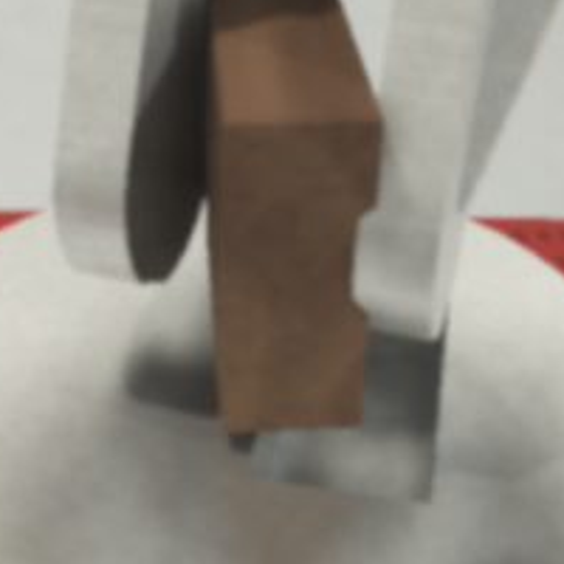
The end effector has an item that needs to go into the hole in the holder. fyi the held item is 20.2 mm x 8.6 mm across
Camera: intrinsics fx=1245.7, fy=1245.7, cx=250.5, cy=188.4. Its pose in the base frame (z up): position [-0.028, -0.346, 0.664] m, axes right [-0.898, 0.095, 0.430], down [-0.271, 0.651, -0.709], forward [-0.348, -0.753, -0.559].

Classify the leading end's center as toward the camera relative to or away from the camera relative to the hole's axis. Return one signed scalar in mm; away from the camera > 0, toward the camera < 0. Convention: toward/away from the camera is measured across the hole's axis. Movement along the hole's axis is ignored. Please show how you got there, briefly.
Leading end at [275, 332], hole at [359, 369]
Gap along the axis ≈ 1.0 mm
Pushed straight in, it lands at [275, 343]
Its miss has a component of 20.8 px away from the camera
Scale that way ≈ 9.3 px/mm
Offset = 20.8 / 9.3 = 2.2 mm
Final answer: 2.2

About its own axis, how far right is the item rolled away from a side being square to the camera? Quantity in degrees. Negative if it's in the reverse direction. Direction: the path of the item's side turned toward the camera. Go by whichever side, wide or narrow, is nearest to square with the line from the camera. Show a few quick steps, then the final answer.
Across its leading end, its midline runs from [213, 335] to [337, 330]
Square to the camera, that would run from [213, 330] to [338, 334]
So it's rolled about 7° right
Final answer: 7

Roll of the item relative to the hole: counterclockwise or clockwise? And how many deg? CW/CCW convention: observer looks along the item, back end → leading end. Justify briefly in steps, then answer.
Across its leading end, its midline runs from [213, 335] to [337, 330]
Matched to the hole, that would run from [214, 324] to [337, 340]
So it's rolled about 15° counterclockwise
Final answer: Counterclockwise, 15 degrees

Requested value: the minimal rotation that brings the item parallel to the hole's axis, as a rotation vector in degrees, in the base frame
[0, 0, 0]

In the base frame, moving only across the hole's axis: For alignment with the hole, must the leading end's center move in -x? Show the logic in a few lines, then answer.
Move right ≈ 5.8 mm, along [-0.89, 0.17, 0.42]
Move away from the camera ≈ -2.2 mm, along [-0.23, -0.97, -0.07]
x: 5.8 × -0.89 + -2.2 × -0.23 = -4.7 mm
Final answer: Yes

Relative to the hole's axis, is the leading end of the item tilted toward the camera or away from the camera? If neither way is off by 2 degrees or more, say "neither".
neither

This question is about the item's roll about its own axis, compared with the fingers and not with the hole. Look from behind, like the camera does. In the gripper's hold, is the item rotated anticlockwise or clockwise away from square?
It's rotated anticlockwise by 21 degrees.

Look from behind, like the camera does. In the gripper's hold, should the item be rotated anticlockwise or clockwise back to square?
It should be rotated clockwise by 21 degrees.

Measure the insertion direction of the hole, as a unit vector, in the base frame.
[-0.40, 0.16, -0.90]

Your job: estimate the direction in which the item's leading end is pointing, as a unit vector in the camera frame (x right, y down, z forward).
[-0.01, 0.85, 0.52]

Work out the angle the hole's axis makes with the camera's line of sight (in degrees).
51 degrees

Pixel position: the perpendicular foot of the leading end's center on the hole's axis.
[360, 358]

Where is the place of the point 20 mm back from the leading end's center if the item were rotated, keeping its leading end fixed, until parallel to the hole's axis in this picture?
[283, 70]
